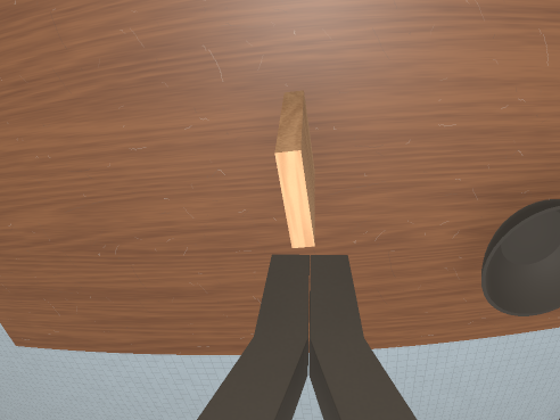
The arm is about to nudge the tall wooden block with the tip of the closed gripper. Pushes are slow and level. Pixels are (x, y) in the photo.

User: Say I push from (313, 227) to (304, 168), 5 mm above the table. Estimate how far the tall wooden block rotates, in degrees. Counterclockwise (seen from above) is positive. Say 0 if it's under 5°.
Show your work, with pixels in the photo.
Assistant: In the photo, it goes mostly up.
The center of mass is at (298, 163). Projected to the push's height, it's at (299, 136).
The push's line passes through the center of mass.
Pushing up, through the center of mass, slides it with almost no turn.
Answer: 0
